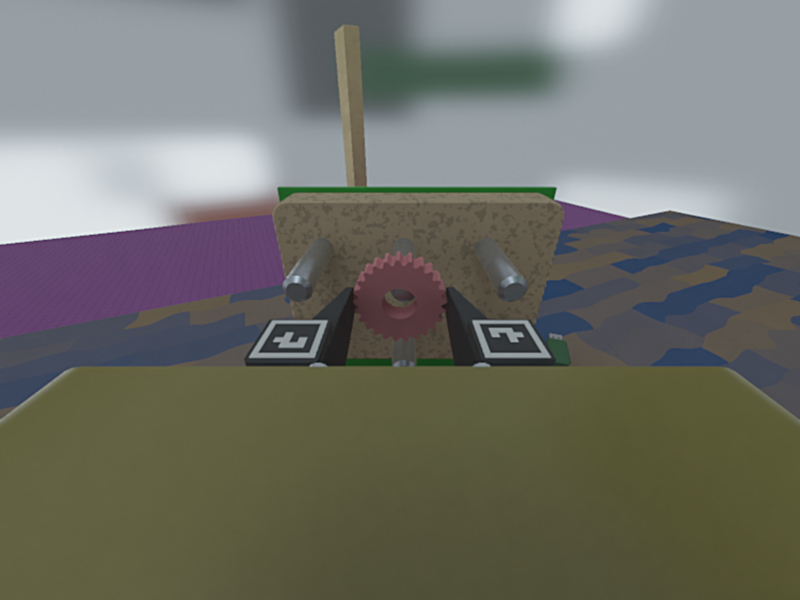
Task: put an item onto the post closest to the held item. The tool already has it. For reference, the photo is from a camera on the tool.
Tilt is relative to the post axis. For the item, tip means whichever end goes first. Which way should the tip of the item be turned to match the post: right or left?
Left

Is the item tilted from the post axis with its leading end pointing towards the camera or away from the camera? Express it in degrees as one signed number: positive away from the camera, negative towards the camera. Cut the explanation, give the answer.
0

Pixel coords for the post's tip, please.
(405, 291)

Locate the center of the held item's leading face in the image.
(400, 293)

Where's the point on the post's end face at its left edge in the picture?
(395, 291)

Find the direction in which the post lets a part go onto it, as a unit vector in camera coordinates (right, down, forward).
[0.00, -0.51, 0.86]

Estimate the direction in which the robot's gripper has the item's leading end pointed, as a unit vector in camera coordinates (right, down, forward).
[0.04, -0.51, 0.86]

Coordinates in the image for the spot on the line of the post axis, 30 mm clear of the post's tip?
(406, 335)

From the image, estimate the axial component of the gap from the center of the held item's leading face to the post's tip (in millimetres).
1.5

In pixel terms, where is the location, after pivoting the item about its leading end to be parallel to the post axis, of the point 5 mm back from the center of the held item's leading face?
(400, 299)

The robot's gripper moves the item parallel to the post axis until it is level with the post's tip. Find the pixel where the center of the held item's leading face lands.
(400, 291)
